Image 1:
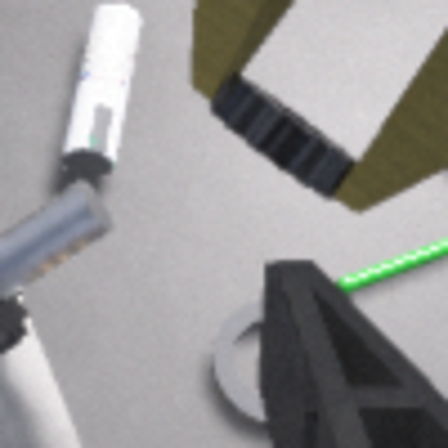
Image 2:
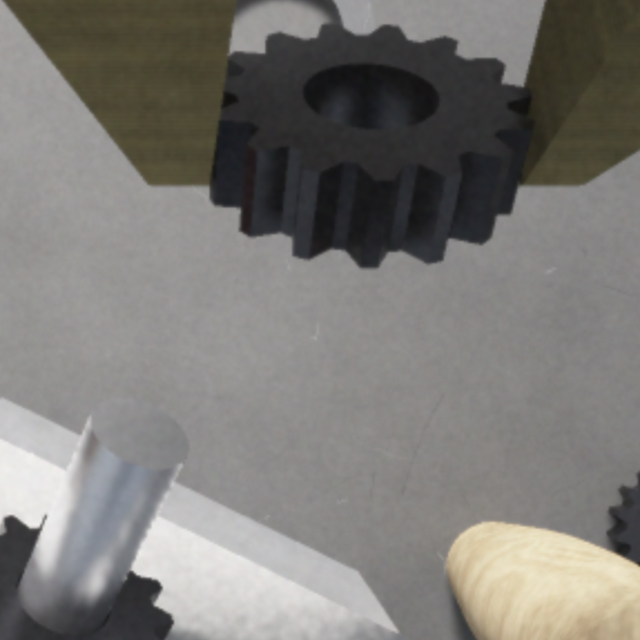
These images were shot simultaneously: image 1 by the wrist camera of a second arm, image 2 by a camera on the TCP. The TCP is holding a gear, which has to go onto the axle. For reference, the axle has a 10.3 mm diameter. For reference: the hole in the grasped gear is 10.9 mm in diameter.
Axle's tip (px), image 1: [96, 205]
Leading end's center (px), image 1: [270, 153]
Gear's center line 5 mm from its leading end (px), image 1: [288, 129]
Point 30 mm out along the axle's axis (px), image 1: [240, 109]
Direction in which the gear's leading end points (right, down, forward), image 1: [-0.58, 0.80, 0.14]
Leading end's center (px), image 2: [357, 180]
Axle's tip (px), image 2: [140, 432]
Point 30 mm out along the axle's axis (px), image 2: [265, 159]
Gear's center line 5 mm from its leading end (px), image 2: [366, 124]
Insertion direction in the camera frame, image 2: [-0.33, 0.66, 0.68]
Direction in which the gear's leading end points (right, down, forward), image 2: [0.00, 0.67, 0.74]
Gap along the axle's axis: 0.030 m
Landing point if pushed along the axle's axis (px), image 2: [221, 443]
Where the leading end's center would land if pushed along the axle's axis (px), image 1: [124, 248]

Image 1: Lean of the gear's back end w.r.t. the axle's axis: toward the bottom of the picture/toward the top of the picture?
Up

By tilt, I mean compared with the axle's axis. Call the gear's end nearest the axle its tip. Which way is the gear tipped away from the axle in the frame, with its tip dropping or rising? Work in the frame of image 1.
dropping

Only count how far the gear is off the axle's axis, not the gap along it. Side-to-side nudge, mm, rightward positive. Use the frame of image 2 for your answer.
-8 mm

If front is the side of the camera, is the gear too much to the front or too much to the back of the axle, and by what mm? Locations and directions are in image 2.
Too much to the back, 4 mm.

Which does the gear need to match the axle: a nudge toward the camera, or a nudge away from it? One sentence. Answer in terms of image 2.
It needs a nudge toward the camera.
